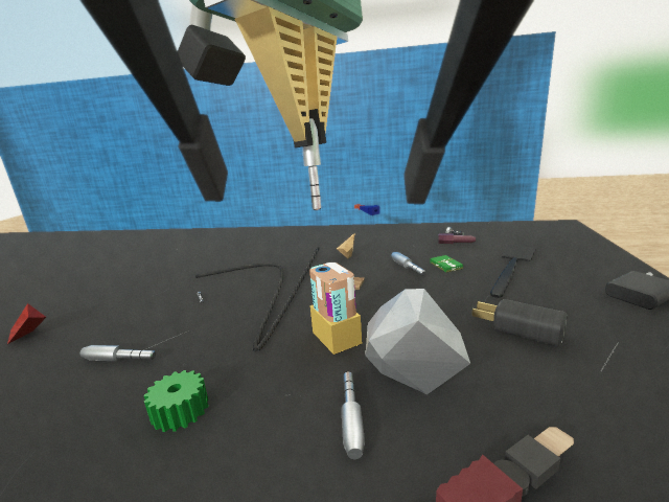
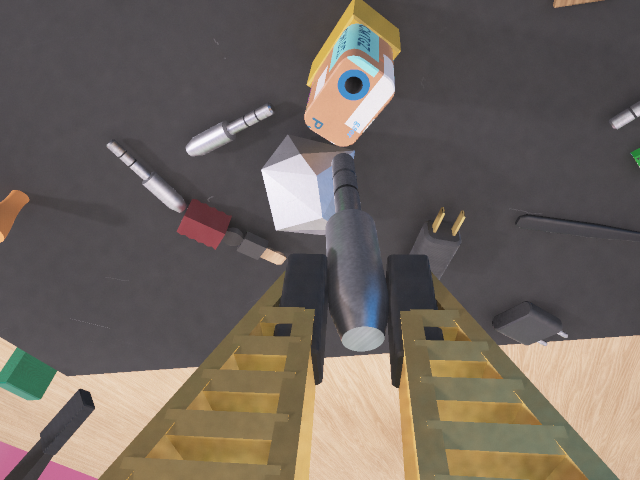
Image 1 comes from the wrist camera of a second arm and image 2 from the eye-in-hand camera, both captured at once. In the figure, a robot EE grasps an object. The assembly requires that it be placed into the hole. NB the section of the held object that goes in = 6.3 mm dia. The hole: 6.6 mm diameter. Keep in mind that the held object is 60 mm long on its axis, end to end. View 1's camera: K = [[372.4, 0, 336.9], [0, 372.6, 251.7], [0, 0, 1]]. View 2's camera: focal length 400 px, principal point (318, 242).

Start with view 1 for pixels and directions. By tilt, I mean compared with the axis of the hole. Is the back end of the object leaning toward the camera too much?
No

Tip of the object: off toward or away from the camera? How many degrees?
Toward, 8°

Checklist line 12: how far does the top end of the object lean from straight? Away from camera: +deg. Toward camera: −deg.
8°

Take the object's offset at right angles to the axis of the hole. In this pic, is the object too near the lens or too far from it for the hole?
Too near

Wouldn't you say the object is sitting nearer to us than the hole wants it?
Yes
